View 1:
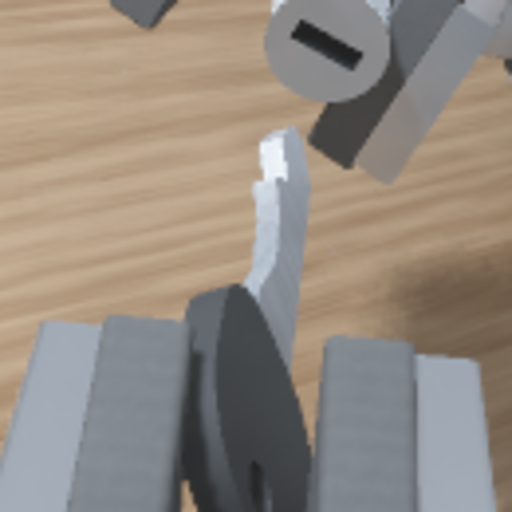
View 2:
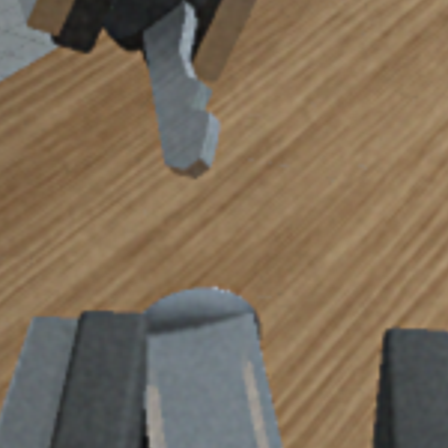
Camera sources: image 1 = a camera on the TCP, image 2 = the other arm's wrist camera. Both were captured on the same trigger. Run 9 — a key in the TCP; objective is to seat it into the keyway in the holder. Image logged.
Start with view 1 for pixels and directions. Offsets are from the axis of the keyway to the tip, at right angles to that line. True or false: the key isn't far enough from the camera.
True
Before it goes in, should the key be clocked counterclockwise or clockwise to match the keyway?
counterclockwise
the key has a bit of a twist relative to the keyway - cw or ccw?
cw
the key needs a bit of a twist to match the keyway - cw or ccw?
ccw
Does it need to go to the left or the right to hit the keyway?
right
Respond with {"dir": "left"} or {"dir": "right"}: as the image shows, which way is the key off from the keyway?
{"dir": "left"}
